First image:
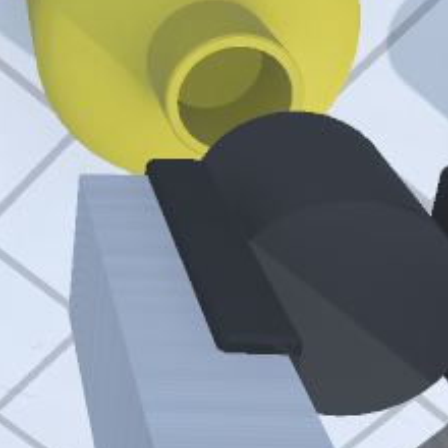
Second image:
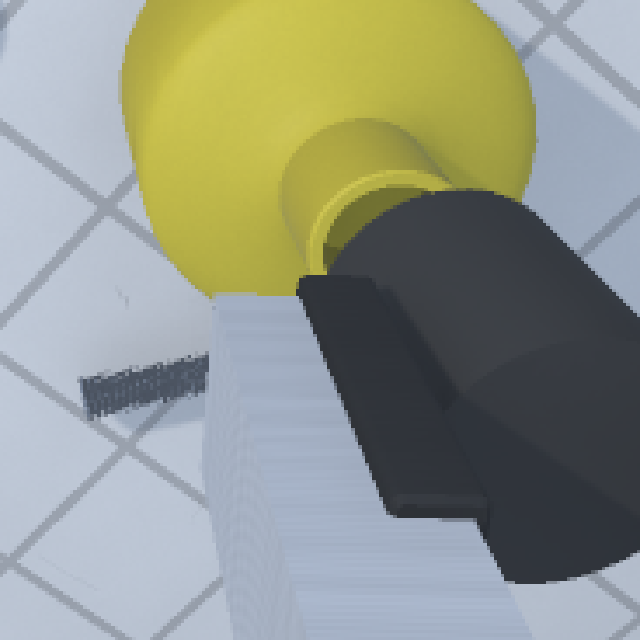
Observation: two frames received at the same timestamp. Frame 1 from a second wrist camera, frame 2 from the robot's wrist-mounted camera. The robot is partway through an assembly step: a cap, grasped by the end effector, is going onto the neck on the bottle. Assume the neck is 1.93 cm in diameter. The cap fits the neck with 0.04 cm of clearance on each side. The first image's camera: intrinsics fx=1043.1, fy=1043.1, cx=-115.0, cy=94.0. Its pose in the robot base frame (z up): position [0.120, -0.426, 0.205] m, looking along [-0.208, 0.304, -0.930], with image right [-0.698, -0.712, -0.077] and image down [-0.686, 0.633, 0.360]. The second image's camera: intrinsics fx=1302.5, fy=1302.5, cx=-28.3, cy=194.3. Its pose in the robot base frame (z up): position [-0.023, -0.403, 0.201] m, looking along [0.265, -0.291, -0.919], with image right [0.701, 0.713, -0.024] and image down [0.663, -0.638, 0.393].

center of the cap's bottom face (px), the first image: (288, 202)
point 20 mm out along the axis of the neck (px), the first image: (272, 158)
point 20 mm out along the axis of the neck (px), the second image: (447, 334)
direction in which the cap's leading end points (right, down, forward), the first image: [0.15, -0.31, 0.94]
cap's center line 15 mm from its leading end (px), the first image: (316, 259)
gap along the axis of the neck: 22 mm
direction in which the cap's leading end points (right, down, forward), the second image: [-0.05, -0.43, 0.90]
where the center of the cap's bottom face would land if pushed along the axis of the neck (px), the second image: (380, 208)
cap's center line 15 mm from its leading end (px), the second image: (504, 385)
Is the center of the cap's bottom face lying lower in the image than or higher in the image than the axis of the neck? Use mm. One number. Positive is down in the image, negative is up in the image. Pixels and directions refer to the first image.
5
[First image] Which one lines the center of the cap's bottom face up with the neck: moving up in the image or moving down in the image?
up
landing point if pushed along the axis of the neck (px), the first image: (244, 132)
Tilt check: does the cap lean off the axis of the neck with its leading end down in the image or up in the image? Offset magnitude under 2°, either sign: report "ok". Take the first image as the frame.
down
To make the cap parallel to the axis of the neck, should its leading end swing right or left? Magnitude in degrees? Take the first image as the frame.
left, 4°
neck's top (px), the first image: (234, 99)
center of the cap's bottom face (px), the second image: (439, 298)
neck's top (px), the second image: (392, 248)
